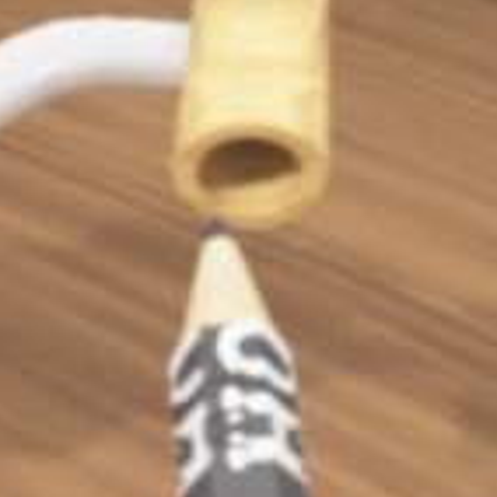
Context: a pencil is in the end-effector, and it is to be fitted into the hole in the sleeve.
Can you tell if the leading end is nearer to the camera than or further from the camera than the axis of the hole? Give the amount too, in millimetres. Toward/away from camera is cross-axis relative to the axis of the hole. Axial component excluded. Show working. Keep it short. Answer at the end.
Leading end at (216, 218), hole at (250, 177)
Gap along the axis ≈ 11.2 mm
Pushed straight in, it lands at (222, 138)
Its miss has a component of 37.7 px nearer to the camera
Scale that way ≈ 7.15 px/mm
Offset = 37.7 / 7.15 = 5.3 mm
=> nearer, 5.3 mm
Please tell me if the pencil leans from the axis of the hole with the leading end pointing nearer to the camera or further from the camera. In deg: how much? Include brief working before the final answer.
If it were straight, the pencil would be seen about 46° from end-on
It's seen about 47° from end-on
Its tail end leans 47 - 46 = 1° further from the camera, so its leading end points nearer to the camera
=> nearer, 1 degree
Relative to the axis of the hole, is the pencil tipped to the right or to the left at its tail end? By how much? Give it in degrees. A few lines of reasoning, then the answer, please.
Leading end at (216, 218)
20 mm back along its center line: (233, 392)
If it were straight, that would be at (204, 392)
The difference has a component of 29.3 px to the right
At about 12.11 px/mm, that's 29.3 / 12.11 = 2.4 mm
Its tail end leans asin(2.4 / 20) = 7° that way, so its leading end points to the left
=> right, 7 degrees
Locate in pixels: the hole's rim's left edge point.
(196, 174)
